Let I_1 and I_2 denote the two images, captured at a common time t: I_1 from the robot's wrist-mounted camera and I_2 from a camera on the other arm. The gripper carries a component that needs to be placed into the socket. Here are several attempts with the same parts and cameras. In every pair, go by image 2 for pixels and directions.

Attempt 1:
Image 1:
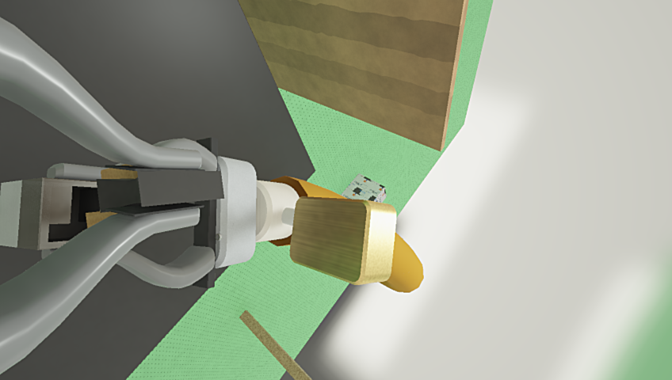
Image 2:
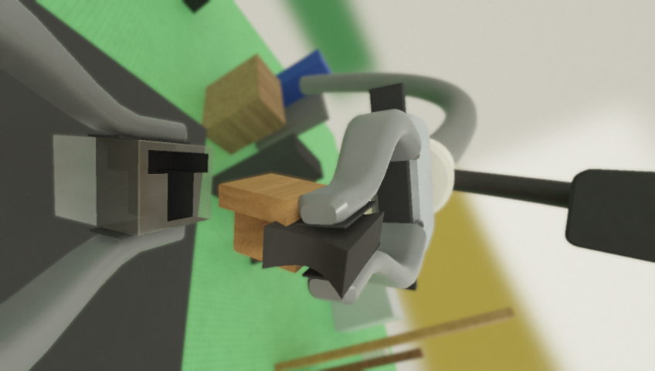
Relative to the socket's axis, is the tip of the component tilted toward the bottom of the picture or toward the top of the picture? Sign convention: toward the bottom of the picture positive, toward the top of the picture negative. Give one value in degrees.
-5
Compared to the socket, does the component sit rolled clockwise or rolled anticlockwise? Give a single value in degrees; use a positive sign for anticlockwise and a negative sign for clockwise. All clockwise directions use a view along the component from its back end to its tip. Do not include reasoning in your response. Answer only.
6
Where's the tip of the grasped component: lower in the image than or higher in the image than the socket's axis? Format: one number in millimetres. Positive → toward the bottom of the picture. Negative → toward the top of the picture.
5

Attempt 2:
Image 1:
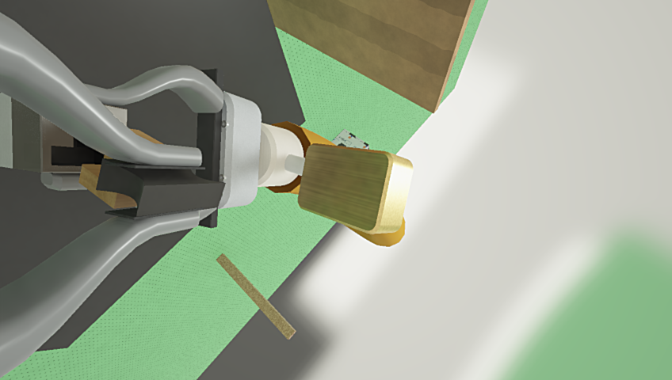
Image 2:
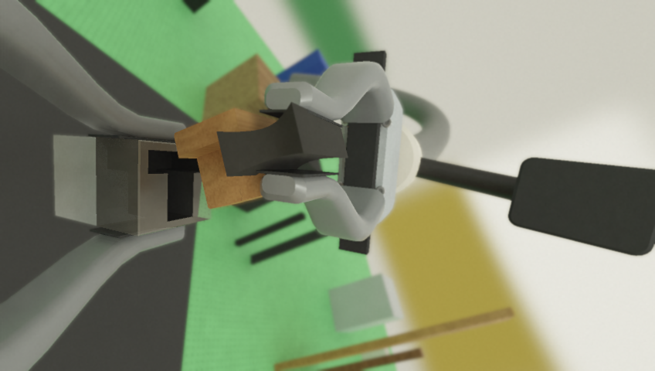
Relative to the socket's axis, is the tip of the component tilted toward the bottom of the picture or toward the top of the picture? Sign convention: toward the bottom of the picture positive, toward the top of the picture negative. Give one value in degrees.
19
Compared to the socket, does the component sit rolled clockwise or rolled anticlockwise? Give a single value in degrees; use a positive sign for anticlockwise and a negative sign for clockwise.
0
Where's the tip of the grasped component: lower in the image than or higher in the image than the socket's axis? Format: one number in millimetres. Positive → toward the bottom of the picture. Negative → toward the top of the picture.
-5

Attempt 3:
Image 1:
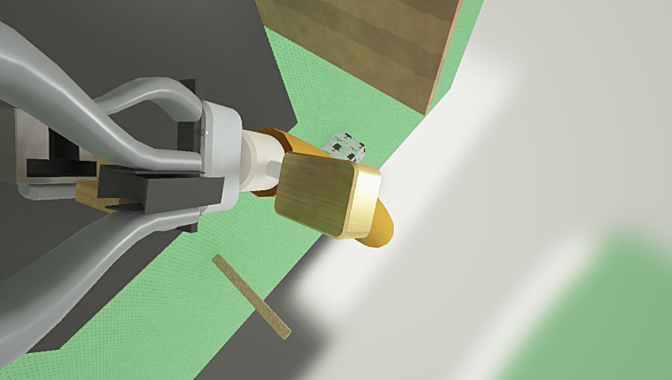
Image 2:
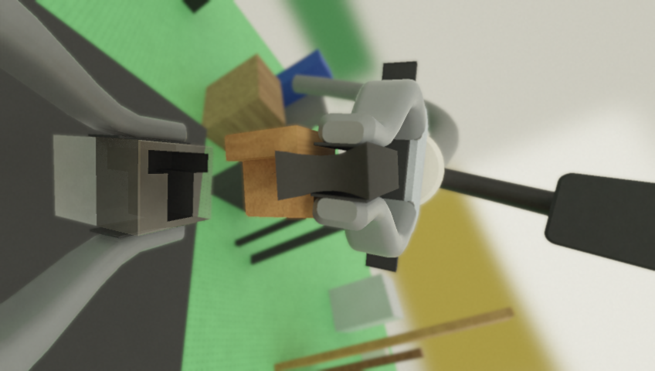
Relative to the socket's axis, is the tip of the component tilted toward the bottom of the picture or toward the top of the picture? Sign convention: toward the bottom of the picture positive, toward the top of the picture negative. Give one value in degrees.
7
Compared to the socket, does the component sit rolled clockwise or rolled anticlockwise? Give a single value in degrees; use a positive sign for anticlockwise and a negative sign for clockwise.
0
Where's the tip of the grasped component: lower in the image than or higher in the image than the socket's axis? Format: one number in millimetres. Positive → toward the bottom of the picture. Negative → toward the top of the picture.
-6
